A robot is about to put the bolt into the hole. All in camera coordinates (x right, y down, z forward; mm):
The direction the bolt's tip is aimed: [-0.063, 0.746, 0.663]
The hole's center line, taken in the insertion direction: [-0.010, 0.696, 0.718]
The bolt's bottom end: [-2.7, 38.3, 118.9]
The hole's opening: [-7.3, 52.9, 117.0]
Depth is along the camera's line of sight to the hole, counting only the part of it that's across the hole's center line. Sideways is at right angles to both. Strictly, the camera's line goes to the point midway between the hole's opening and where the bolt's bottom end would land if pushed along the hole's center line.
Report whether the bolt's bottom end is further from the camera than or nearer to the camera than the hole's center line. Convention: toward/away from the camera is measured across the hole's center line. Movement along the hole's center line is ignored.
further

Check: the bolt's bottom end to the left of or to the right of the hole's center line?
right

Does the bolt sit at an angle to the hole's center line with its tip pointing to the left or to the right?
left

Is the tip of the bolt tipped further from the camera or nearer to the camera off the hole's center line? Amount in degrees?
nearer, 4.0°
